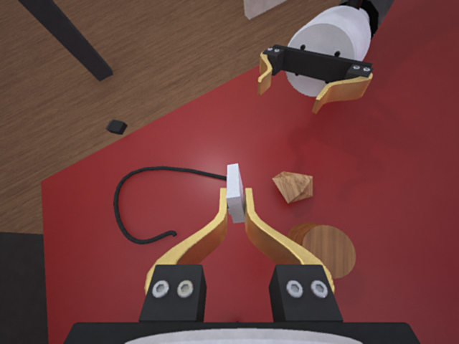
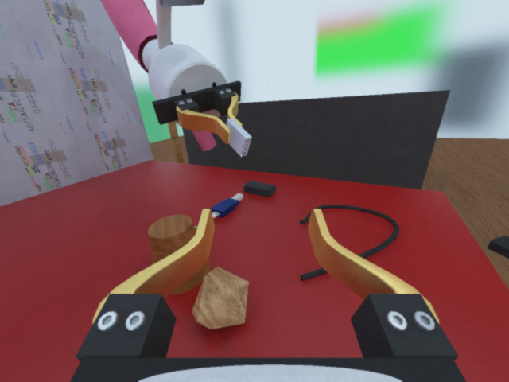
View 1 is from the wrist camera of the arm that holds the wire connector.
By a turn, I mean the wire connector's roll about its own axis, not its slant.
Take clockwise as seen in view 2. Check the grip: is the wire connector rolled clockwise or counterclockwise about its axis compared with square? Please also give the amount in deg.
11 degrees clockwise
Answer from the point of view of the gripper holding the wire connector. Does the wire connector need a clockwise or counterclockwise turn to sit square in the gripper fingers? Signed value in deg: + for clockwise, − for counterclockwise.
11
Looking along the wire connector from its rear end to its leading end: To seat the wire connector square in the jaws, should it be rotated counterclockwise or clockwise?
Clockwise
